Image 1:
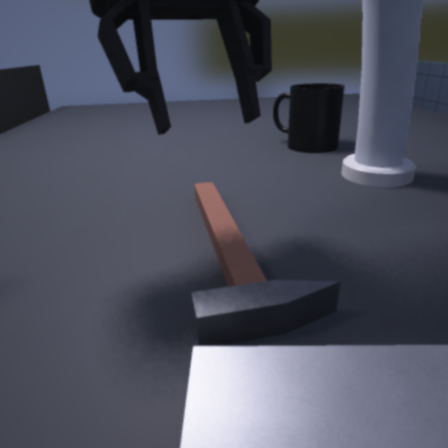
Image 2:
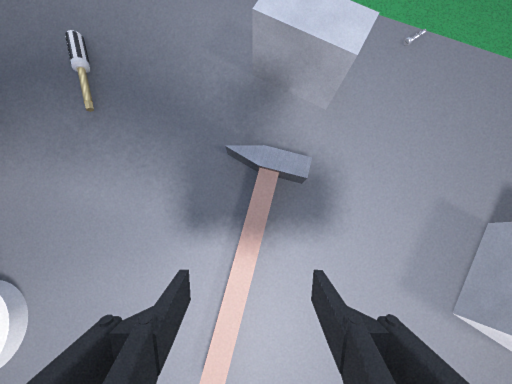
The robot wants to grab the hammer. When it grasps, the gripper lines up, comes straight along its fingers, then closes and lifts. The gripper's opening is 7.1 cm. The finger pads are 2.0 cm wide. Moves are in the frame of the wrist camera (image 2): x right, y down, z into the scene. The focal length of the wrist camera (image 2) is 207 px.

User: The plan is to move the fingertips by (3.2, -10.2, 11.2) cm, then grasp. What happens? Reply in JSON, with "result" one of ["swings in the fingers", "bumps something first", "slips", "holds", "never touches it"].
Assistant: {"result": "bumps something first"}

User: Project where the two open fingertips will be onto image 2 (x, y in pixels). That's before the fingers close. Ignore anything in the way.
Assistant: (250, 148) and (313, 149)

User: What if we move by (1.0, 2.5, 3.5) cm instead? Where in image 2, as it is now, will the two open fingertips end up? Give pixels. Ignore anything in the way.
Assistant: (218, 297) and (312, 297)

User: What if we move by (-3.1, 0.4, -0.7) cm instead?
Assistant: (127, 297) and (258, 297)

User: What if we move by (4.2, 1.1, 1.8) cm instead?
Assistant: (261, 288) and (366, 289)
